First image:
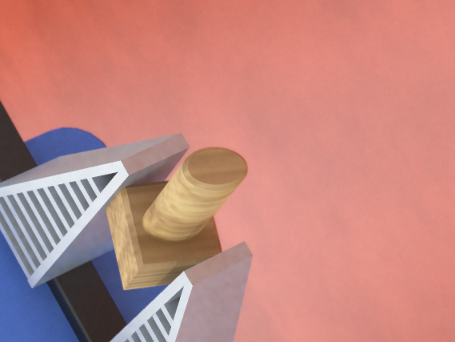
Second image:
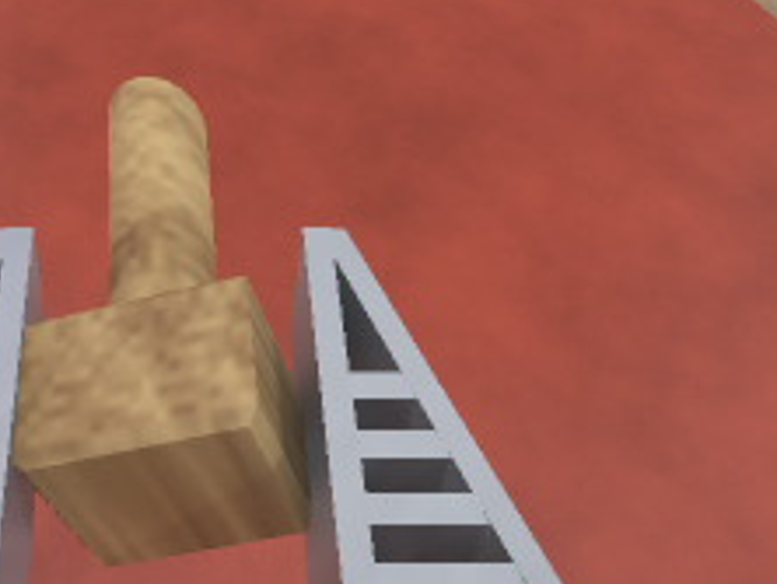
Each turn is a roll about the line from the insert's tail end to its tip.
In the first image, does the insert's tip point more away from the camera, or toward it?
toward
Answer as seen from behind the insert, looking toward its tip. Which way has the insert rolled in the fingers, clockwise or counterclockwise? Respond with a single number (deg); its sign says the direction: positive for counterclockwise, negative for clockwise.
18.5
